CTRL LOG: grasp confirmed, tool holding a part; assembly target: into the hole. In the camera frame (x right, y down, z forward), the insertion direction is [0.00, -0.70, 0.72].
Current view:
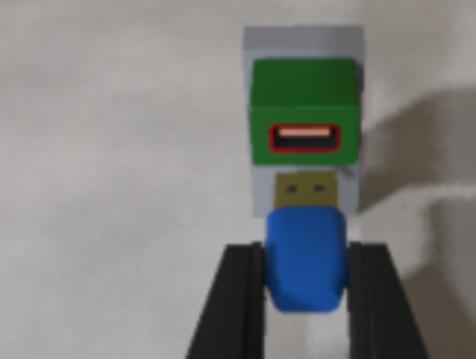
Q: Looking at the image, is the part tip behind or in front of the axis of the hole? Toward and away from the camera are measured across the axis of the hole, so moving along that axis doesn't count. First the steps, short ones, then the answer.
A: Tip at (305, 179), hole at (304, 138)
Gap along the axis ≈ 7.8 mm
Pushed straight in, it lands at (305, 155)
Its miss has a component of 17.7 px away from the viewer
Scale that way ≈ 4.11 px/mm
Offset = 17.7 / 4.11 = 4.3 mm
Answer: Behind

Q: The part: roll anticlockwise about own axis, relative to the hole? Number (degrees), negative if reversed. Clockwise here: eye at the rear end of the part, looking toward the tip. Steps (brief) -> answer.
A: Across its tip, its midline runs from (275, 180) to (336, 179)
Matched to the hole, that would run from (275, 180) to (336, 179)
So it's rolled about 0°
Answer: 0

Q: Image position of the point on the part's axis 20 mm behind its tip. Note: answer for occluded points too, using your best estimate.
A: (306, 249)

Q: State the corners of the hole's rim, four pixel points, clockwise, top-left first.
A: (272, 127), (336, 127), (335, 148), (273, 149)

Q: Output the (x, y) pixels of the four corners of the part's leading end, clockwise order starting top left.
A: (274, 170), (336, 170), (336, 188), (275, 189)

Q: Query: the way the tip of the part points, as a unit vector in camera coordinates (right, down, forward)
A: [0.00, -0.70, 0.72]

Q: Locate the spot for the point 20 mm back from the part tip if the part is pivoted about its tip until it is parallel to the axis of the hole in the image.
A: (306, 249)
